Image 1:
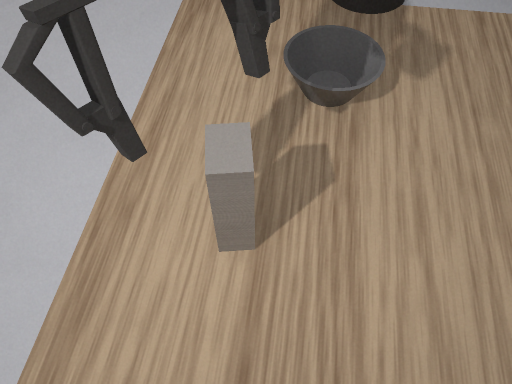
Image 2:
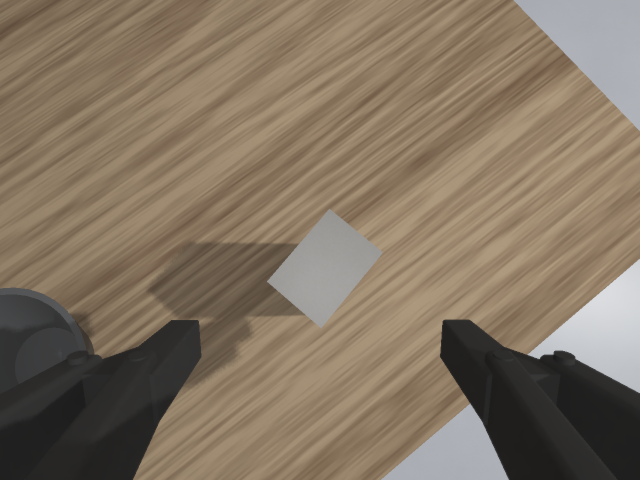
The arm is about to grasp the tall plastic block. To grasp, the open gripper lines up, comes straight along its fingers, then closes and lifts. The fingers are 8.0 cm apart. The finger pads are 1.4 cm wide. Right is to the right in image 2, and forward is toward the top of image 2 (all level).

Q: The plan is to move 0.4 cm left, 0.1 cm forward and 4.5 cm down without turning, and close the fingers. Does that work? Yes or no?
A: No

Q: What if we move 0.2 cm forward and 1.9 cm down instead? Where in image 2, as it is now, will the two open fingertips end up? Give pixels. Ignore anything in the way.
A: (216, 329) and (424, 329)

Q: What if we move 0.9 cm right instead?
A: (226, 339) and (467, 339)
